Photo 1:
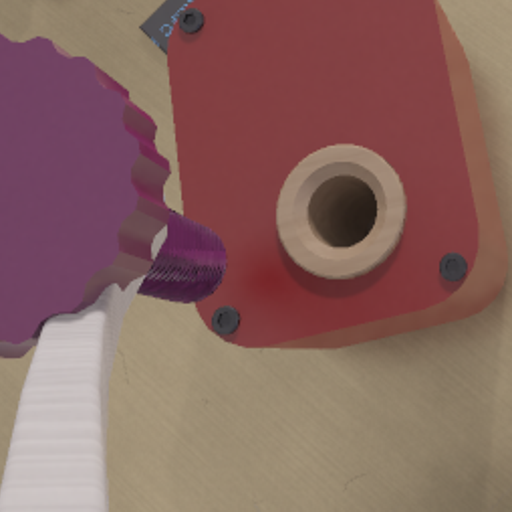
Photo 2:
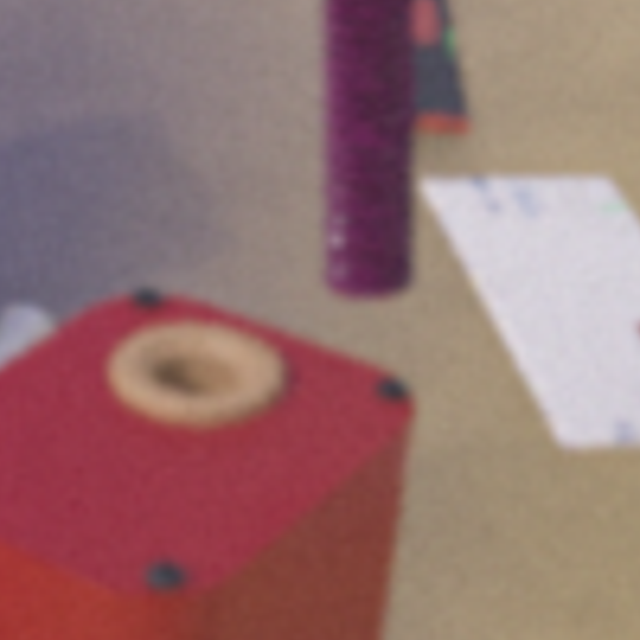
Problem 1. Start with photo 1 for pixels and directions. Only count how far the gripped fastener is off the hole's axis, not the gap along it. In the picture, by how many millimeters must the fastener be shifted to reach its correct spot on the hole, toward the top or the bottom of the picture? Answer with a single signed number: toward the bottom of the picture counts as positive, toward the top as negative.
-15 mm
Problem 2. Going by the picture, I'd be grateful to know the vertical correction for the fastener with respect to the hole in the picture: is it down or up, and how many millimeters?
Up, 15 mm
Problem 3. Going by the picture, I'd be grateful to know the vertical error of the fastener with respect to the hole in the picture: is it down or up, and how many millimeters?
Down, 15 mm
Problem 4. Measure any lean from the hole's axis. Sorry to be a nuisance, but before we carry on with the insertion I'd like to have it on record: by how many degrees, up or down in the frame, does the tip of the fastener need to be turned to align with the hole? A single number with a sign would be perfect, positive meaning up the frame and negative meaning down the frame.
+2.6°
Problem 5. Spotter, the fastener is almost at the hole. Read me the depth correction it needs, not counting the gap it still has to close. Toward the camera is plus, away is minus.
+15 mm
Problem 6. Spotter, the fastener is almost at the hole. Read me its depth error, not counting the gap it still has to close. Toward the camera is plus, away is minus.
-15 mm
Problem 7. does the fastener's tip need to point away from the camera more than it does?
no
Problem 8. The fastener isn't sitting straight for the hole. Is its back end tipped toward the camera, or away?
Toward
